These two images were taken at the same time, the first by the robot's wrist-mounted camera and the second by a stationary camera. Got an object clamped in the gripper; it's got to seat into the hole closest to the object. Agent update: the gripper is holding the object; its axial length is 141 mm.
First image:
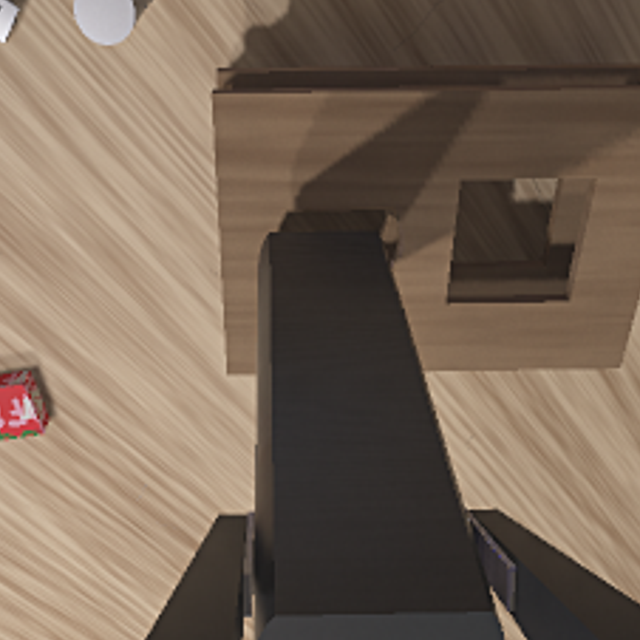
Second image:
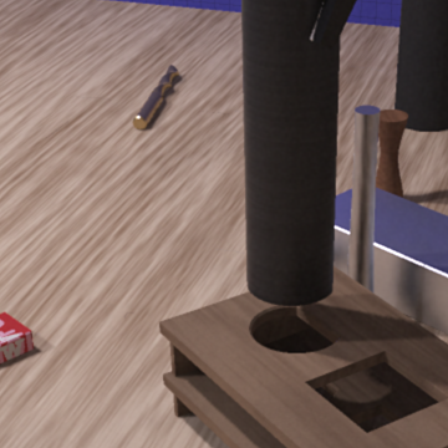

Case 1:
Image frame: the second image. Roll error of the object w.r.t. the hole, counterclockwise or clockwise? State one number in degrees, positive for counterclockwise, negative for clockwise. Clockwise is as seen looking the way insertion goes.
0

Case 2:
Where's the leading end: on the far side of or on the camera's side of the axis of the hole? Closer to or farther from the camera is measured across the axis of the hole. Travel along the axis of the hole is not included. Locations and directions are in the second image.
Far side

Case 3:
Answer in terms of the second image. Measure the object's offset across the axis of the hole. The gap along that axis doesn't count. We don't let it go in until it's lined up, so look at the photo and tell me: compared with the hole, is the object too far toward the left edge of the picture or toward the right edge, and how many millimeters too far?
Toward the left edge, 2.3 mm

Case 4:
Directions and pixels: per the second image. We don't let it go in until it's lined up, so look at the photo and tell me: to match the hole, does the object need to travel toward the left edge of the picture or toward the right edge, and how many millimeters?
Toward the right edge, 2.3 mm

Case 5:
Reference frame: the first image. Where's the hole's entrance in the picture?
(339, 246)

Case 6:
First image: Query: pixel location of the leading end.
(322, 266)

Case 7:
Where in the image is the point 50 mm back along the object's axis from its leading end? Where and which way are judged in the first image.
(334, 353)

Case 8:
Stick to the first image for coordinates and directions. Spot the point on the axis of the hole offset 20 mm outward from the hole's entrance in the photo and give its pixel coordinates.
(344, 273)

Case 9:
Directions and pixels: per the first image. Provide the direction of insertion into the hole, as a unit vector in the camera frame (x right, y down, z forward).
[-0.02, -0.58, 0.82]

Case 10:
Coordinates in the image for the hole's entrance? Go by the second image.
(296, 327)

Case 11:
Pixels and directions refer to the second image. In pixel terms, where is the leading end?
(291, 283)

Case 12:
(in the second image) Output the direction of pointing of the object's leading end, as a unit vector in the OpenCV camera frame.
[0.00, 0.82, 0.58]

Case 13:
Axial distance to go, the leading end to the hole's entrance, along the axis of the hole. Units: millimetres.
18.3 mm

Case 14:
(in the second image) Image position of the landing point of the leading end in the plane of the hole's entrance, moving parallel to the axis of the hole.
(290, 320)

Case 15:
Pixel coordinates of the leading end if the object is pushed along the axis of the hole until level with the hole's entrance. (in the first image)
(319, 241)
